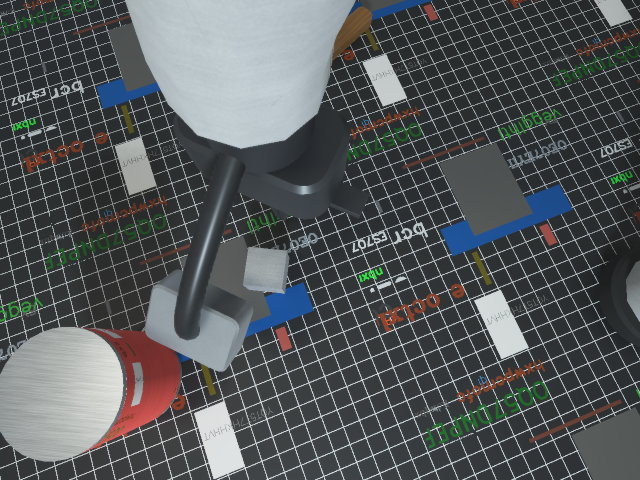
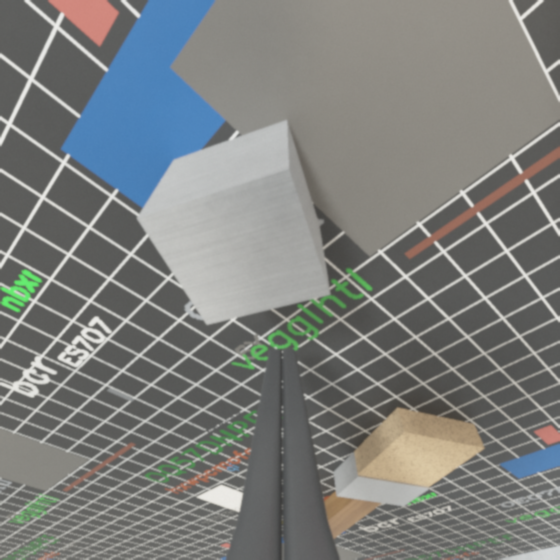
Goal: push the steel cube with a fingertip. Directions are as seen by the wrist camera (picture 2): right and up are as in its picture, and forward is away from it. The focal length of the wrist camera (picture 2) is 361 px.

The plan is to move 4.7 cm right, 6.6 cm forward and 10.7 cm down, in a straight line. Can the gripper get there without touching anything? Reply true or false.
true

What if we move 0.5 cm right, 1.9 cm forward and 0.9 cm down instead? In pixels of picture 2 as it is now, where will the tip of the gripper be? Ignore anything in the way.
(294, 372)

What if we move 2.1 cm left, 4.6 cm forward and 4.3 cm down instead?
(235, 429)
